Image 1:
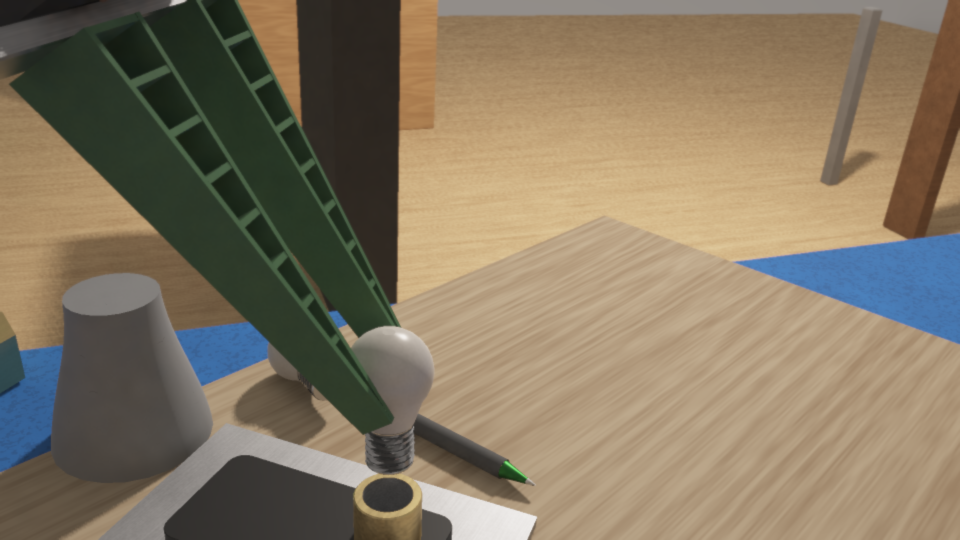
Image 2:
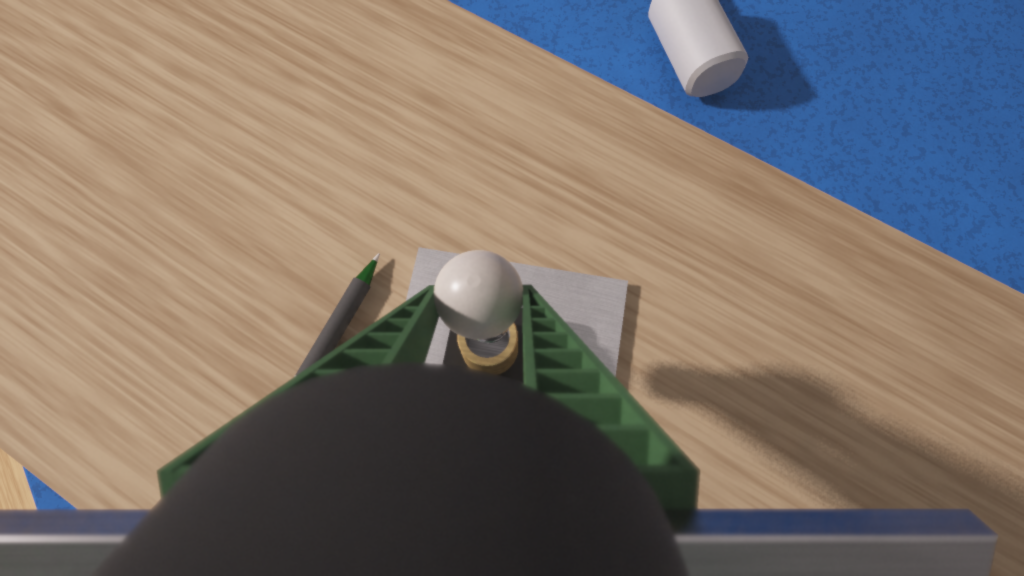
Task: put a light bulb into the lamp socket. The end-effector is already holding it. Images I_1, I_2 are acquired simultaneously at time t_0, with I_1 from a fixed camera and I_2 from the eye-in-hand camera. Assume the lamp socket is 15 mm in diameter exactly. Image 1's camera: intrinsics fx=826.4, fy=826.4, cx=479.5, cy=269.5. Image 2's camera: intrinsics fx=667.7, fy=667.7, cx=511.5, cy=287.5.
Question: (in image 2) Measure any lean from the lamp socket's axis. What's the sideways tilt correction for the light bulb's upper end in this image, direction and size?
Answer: Right, 2°

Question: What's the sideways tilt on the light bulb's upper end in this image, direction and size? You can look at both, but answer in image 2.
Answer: Left, 2°

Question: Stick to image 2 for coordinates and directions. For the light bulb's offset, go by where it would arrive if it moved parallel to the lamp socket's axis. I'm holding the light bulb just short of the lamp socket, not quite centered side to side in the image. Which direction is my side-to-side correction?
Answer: Leftward.

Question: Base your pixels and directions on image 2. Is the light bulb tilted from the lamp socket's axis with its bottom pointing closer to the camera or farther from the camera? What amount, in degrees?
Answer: Farther, 1°

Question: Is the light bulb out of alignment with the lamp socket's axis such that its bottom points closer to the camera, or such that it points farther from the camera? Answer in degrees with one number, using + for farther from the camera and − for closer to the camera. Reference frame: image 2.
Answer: 1
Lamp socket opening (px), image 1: (388, 494)
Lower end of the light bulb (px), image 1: (389, 461)
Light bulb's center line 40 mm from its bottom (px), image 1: (388, 336)
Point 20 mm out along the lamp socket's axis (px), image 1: (388, 439)
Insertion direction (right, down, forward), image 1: [-0.05, 0.90, 0.44]
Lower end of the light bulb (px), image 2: (488, 322)
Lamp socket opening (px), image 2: (487, 335)
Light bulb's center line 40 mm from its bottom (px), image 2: (474, 282)
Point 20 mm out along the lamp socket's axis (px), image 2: (483, 318)
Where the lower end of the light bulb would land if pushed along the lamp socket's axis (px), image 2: (490, 333)
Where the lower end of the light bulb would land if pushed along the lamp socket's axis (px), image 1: (389, 497)
